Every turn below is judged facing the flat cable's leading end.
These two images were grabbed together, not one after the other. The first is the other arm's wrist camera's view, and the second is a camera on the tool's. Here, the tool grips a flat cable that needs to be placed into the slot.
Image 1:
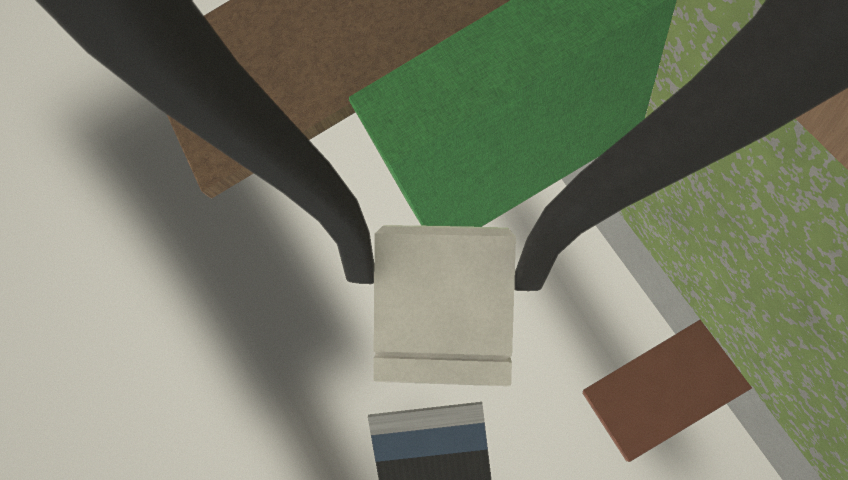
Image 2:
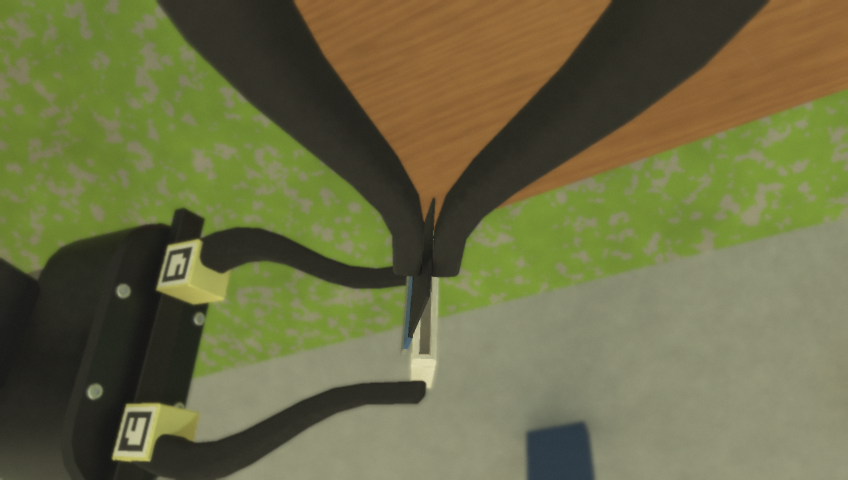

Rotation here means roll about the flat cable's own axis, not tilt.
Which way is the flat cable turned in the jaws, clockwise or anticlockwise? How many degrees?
anticlockwise, 2.2°

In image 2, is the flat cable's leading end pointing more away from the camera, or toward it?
away
